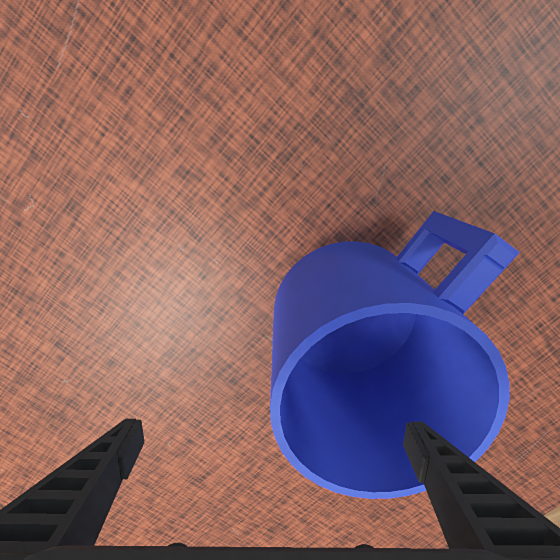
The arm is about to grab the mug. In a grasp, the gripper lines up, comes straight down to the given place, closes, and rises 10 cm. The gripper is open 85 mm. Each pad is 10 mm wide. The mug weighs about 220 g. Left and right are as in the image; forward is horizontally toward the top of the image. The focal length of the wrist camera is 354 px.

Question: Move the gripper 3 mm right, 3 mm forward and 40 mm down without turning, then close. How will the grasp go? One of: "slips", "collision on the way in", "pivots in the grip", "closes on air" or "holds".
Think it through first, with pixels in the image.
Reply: Open fingertips: (184, 356) and (382, 358)
Their height above the table: 55 mm
Way in: clear.
The fingers overlap it by 29 mm from their tips.
Width at the pads: 4 mm
Once gripped, the pads press on it head-on.
Weight: about 220 g
Center of mass: (366, 333), 43 mm horizontally from the middle of where it's gripped
The pads can hold that.
Answer: holds

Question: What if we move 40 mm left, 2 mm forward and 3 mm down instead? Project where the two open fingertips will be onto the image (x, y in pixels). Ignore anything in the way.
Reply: (25, 421) and (282, 423)

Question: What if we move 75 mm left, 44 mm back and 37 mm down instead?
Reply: (23, 447) and (206, 449)

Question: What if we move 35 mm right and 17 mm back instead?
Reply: (252, 470) and (500, 472)

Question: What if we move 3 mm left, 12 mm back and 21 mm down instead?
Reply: (159, 415) and (374, 417)

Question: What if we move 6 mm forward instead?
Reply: (141, 415) and (406, 417)

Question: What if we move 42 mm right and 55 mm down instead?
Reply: (274, 345) and (454, 347)

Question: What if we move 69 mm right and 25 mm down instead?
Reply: (342, 384) and (558, 386)

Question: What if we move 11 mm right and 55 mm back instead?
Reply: (192, 547) and (417, 549)
